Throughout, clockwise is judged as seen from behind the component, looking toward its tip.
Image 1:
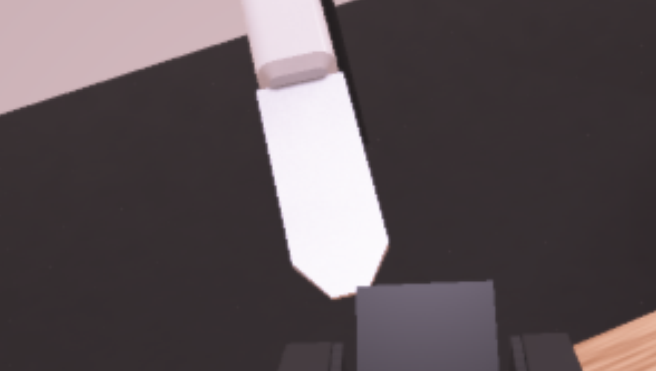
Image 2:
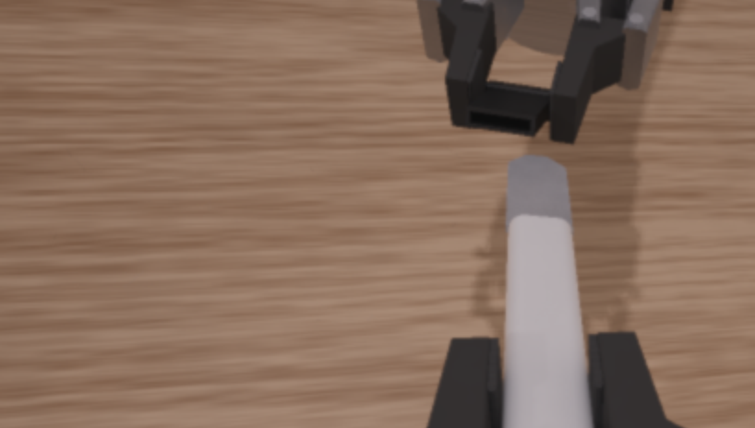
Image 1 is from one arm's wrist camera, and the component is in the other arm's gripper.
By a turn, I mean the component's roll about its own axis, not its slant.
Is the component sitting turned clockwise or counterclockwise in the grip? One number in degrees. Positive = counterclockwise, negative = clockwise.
-8
